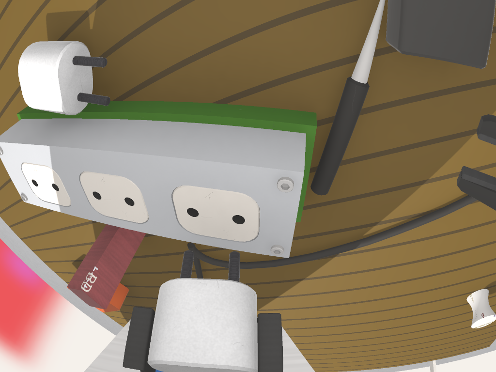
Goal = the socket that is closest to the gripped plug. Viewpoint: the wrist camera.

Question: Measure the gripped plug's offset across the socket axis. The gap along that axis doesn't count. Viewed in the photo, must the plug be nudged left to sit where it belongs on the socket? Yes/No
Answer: Yes
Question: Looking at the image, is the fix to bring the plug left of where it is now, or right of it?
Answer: The fix is to bring it left.
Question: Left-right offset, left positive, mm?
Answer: -3.8 mm
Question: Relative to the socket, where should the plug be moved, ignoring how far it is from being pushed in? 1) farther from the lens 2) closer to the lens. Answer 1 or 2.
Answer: 2
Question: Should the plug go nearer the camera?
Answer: Yes
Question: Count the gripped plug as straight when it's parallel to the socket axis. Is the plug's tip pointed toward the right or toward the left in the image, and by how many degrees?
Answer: Toward the left, 11°
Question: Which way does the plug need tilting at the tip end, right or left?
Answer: Right
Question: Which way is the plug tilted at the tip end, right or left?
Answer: Left
